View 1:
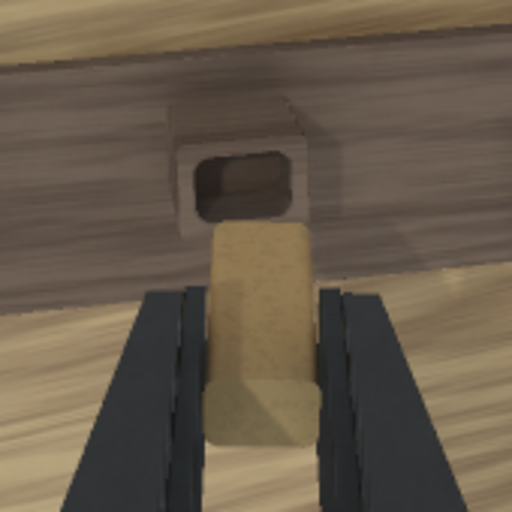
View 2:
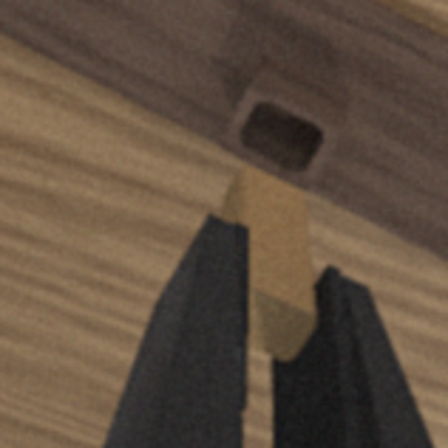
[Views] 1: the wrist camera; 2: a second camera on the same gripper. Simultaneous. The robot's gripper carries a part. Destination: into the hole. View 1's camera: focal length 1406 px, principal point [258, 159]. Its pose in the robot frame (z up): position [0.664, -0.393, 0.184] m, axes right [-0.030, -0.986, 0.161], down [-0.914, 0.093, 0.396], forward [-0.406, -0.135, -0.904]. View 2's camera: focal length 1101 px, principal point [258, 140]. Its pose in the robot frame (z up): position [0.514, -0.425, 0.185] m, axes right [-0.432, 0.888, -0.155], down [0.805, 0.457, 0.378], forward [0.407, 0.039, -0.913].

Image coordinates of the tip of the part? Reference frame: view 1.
[261, 251]

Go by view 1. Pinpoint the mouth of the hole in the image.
[243, 188]

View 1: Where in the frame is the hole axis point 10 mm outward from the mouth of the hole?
[255, 221]

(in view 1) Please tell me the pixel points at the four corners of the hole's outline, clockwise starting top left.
[193, 160], [290, 150], [292, 216], [197, 225]

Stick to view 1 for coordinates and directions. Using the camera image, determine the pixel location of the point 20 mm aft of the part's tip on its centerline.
[261, 345]

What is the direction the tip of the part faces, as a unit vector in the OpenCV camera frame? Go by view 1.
[0.00, -0.43, 0.90]

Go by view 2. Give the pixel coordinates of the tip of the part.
[264, 199]

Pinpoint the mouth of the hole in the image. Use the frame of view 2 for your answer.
[280, 137]

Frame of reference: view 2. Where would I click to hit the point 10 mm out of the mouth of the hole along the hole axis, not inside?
[271, 161]

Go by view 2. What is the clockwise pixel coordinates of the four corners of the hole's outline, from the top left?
[258, 96], [327, 131], [301, 177], [234, 142]

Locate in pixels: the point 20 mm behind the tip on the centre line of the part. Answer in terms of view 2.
[265, 270]

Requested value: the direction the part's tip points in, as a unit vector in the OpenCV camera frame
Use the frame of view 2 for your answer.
[0.00, -0.43, 0.90]

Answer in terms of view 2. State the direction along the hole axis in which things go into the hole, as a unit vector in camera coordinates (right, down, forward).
[0.16, -0.38, 0.91]

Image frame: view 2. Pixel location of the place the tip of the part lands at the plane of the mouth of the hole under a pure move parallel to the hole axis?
[282, 146]

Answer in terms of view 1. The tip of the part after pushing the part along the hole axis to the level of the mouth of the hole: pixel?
[235, 180]

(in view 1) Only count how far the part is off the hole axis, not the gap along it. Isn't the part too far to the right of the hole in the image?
No

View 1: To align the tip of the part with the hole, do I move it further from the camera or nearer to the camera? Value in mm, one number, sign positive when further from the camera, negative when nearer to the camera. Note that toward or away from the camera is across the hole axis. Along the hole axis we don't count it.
1.5

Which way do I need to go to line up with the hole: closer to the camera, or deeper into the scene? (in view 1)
Deeper into the scene.

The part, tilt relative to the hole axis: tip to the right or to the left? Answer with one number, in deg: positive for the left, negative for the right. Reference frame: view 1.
-9

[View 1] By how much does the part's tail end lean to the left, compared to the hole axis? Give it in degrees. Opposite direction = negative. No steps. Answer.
9
